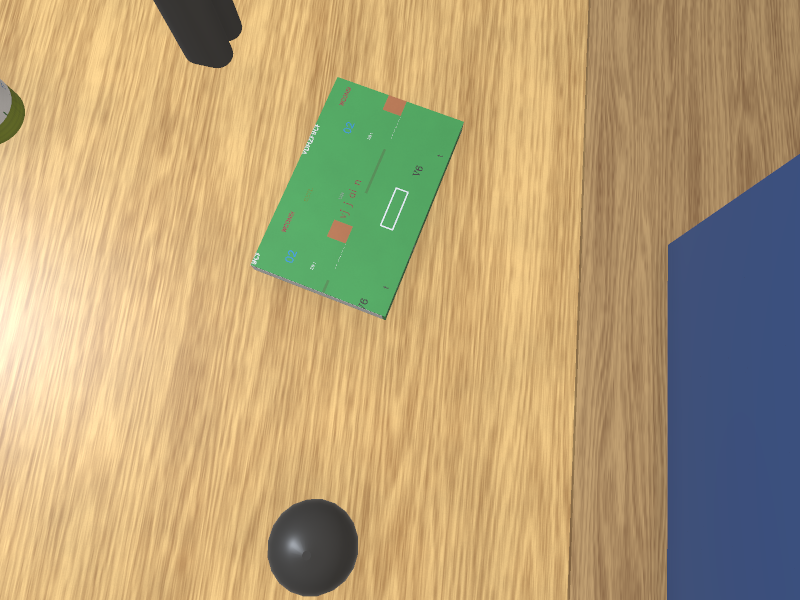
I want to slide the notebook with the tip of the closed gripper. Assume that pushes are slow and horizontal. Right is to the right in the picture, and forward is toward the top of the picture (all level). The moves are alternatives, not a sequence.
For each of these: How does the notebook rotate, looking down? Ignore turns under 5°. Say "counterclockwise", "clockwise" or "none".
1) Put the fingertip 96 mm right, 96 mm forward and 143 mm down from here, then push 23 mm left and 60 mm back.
none
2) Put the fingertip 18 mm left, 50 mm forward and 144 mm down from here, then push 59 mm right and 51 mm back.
none
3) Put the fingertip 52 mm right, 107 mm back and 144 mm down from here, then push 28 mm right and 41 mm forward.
counterclockwise
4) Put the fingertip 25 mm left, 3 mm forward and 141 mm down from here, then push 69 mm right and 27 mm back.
counterclockwise
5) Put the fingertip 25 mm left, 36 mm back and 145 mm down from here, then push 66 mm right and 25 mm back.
counterclockwise
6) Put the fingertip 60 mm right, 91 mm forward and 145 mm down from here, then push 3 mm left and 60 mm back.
none
